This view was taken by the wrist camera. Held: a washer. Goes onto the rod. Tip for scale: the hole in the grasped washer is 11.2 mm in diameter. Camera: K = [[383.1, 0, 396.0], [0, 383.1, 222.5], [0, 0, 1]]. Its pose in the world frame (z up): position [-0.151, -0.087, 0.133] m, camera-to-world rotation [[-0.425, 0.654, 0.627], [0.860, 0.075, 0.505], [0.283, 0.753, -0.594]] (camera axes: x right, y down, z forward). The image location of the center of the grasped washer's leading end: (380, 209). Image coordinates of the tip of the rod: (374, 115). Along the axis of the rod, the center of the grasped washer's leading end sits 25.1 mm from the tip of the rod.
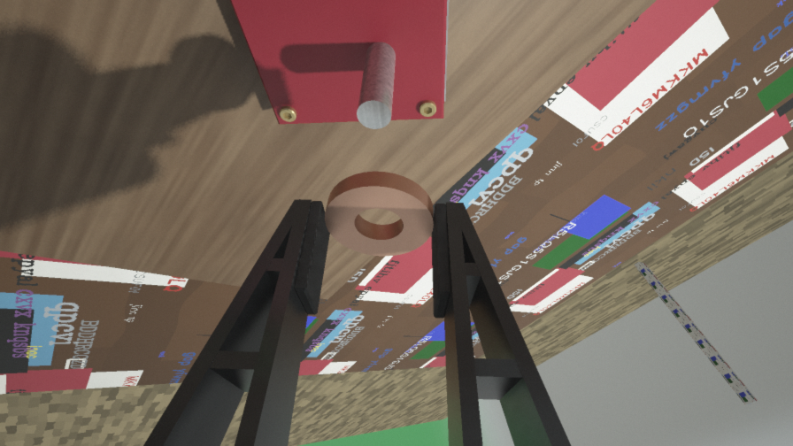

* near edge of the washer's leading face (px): (385, 170)
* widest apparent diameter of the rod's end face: 35 px
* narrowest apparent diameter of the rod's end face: 28 px
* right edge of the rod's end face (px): (391, 117)
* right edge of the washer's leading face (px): (432, 215)
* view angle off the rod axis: 38°
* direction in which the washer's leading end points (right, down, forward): [0.05, -0.77, 0.64]
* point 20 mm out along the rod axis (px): (367, 170)
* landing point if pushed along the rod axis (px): (386, 138)
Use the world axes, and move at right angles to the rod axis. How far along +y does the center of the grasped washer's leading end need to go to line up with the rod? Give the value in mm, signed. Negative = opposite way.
-5.9
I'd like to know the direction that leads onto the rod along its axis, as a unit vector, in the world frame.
[-0.16, 0.27, -0.95]
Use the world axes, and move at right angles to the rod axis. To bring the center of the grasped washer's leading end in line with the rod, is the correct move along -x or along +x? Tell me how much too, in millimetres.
-x, 5.5 mm
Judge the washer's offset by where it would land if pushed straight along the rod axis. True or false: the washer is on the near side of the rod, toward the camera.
False
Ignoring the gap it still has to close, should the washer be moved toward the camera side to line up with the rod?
Yes
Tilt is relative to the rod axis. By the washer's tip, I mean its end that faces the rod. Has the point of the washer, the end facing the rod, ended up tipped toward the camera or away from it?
Away from it
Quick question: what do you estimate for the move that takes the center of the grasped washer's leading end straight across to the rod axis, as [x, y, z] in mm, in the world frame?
[-5.5, -5.9, -0.8]
